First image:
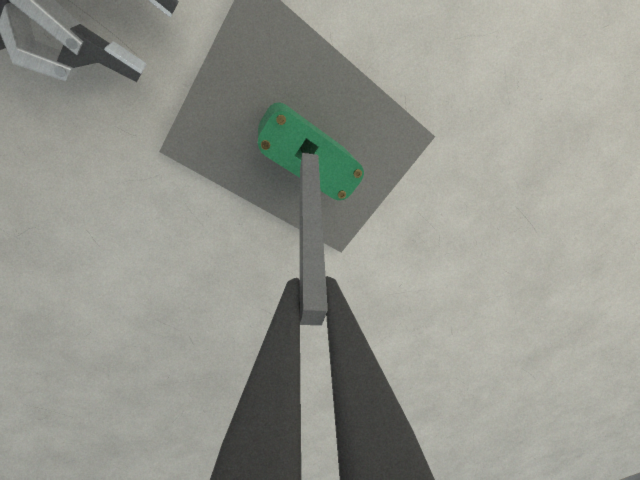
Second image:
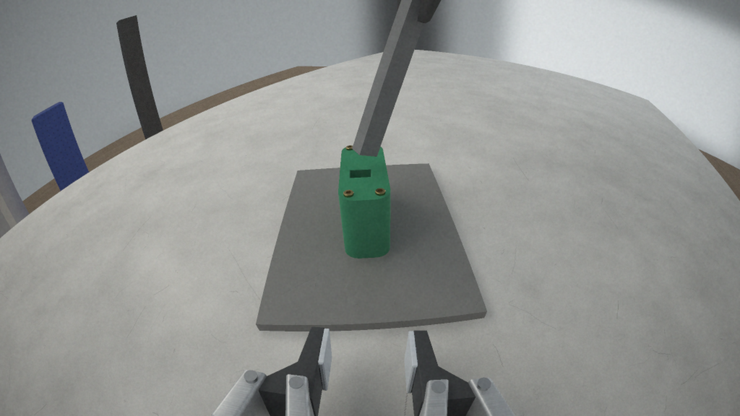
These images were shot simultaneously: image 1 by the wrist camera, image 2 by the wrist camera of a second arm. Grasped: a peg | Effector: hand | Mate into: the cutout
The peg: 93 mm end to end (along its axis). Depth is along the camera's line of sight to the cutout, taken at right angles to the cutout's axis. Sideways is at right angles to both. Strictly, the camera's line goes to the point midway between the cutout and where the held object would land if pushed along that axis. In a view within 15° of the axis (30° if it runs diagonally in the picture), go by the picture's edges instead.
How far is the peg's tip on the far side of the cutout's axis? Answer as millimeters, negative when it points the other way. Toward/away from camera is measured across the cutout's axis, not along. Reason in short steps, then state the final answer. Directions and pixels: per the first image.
The first image: leading end at (308, 162), cutout at (306, 151)
The second image: leading end at (364, 152), cutout at (360, 173)
Let g be the gap along the axis, d the offset away from the first image's camera, and s the offset to the right in the first image
s ≈ -1.6 mm
In the first image it looks 5.7 mm out along the axis: 0.27 g + 0.96 d + 0.02 s = 5.7
In the second image it looks 11.1 mm out along the axis: 0.87 g + 0.43 d + 0.25 s = 11.1
Solving: g = 11.9 mm, d = 2.6 mm
Answer: 2.6
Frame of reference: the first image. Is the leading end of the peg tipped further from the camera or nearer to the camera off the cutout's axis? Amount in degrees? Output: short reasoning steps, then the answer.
Leading end at (308, 162)
50 mm back along its center line: (310, 229)
If it were straight, that would be at (324, 196)
The difference has a component of 27.2 px further from the camera
At about 2.1 px/mm, that's 27.2 / 2.1 = 13.0 mm
Its rear end leans asin(13.0 / 50) = 15° that way, so its leading end points nearer to the camera
Answer: Nearer, 15°
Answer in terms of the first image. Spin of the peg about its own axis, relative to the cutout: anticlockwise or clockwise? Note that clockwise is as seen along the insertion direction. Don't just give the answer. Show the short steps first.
Across its leading end, its midline runs from (301, 161) to (316, 163)
Matched to the cutout, that would run from (302, 158) to (314, 166)
So it's rolled about 28° anticlockwise
Answer: Anticlockwise
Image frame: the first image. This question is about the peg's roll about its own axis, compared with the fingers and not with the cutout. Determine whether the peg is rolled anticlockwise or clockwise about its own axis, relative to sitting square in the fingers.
Clockwise
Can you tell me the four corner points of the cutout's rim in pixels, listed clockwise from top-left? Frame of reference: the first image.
(306, 138), (318, 147), (307, 164), (294, 156)
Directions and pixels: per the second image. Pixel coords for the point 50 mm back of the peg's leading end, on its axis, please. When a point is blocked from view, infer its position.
(393, 65)
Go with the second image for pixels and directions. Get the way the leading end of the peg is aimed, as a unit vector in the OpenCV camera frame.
[-0.30, 0.83, 0.46]
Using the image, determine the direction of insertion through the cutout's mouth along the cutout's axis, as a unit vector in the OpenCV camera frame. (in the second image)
[0.04, 0.81, 0.59]
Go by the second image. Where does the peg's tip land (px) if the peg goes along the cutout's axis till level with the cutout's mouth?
(365, 171)
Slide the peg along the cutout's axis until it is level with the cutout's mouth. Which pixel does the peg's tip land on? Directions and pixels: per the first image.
(306, 156)
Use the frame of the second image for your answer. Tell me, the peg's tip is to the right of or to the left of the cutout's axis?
Right
